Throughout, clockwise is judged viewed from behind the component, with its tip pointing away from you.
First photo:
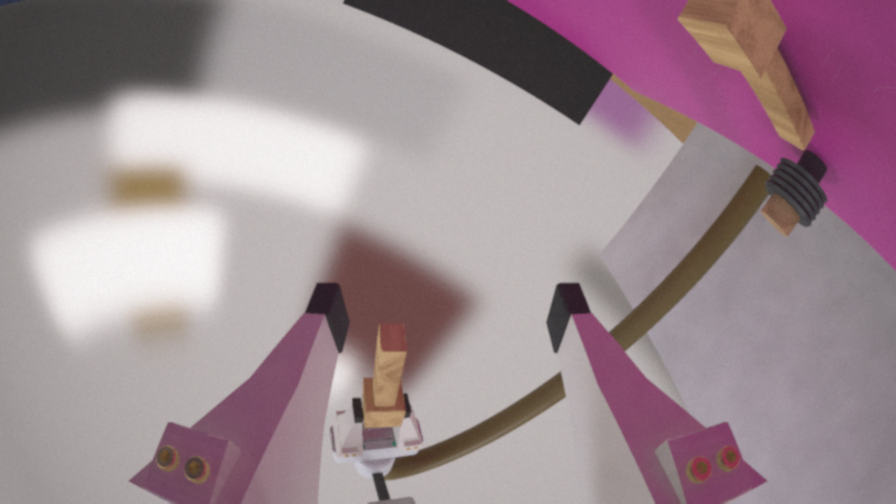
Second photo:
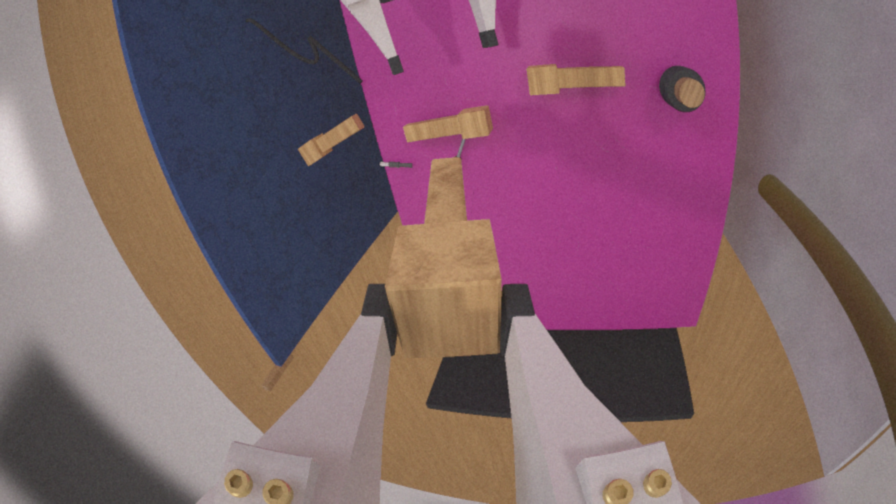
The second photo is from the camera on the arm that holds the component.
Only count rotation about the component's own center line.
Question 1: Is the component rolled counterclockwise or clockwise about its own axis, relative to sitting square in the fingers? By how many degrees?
Counterclockwise, 5°
